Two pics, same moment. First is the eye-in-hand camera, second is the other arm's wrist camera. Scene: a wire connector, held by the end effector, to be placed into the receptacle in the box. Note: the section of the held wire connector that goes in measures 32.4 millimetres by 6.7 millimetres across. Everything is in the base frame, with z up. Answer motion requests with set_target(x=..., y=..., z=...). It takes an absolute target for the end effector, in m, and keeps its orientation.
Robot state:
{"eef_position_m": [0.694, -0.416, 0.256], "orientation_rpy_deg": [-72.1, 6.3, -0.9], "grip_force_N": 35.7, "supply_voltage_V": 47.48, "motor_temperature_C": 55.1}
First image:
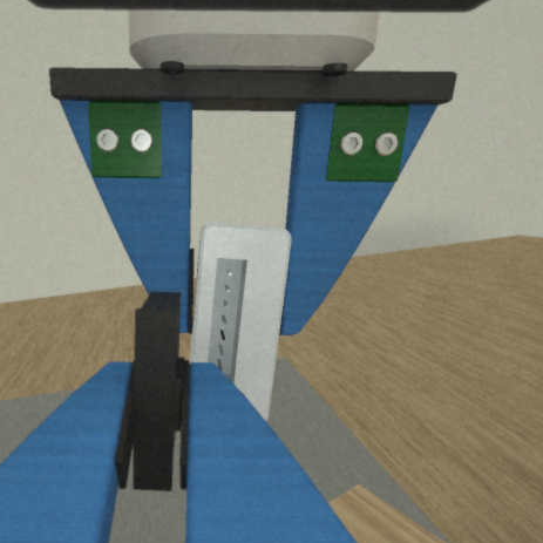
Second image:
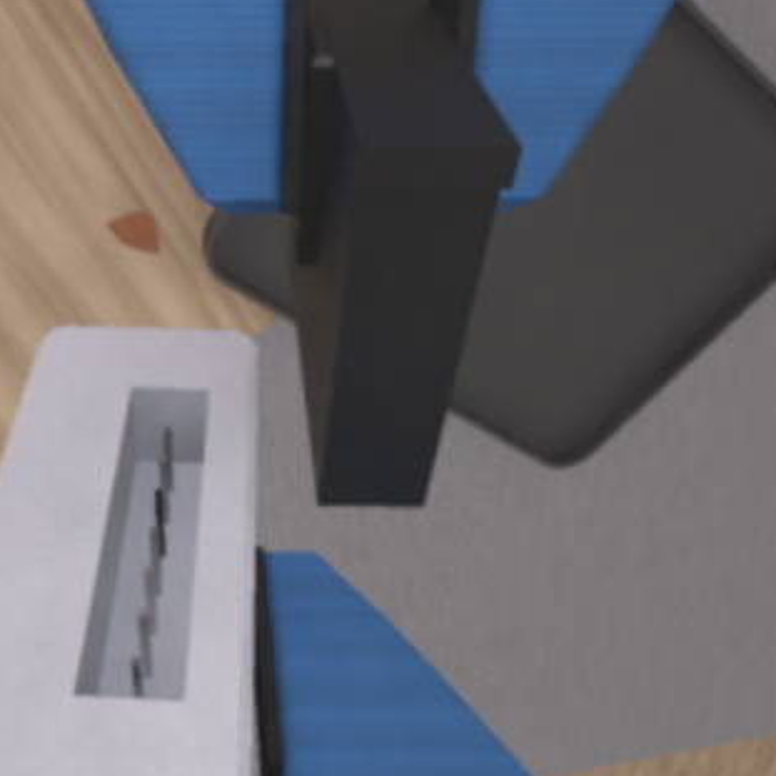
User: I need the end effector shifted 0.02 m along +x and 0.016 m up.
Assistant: set_target(x=0.714, y=-0.416, z=0.272)

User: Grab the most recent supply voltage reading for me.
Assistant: 47.48 V
